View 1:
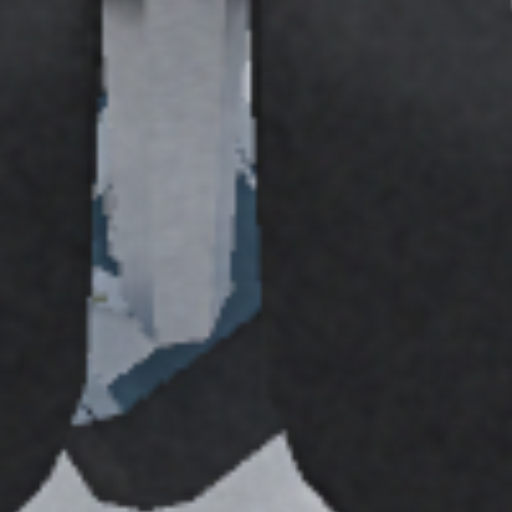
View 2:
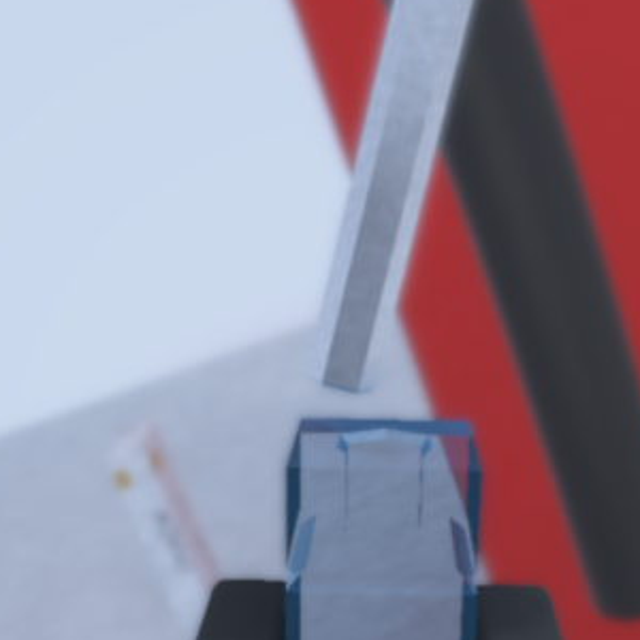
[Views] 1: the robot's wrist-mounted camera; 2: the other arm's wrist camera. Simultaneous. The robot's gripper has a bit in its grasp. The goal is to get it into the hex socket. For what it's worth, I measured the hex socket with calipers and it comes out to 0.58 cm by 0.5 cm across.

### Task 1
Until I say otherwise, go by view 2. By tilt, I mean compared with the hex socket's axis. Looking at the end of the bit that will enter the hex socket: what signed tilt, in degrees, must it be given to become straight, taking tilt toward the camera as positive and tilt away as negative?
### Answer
-4°
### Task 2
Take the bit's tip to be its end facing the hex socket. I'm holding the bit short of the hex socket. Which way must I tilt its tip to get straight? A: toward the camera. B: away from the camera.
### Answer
B
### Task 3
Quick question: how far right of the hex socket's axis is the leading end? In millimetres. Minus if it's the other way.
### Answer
-3.1
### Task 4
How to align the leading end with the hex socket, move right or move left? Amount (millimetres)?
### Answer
Right, 3.1 mm
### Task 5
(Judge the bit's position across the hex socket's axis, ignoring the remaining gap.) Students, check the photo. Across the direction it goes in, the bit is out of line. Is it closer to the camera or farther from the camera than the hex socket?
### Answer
Farther
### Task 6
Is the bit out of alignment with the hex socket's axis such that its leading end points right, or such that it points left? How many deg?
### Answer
Left, 13°
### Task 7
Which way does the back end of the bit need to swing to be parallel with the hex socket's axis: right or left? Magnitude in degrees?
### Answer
Left, 13°
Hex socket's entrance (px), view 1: x=161, y=217
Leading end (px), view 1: x=175, y=296
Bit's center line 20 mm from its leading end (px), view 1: x=175, y=179
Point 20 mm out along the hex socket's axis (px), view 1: x=255, y=162
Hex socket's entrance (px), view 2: x=384, y=441
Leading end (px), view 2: x=338, y=386
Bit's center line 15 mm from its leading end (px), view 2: x=393, y=161
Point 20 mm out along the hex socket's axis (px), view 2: x=391, y=125
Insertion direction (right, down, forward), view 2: [-0.02, 0.95, 0.30]
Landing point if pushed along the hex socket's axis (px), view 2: x=338, y=432
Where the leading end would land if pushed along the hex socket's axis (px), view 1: x=162, y=302
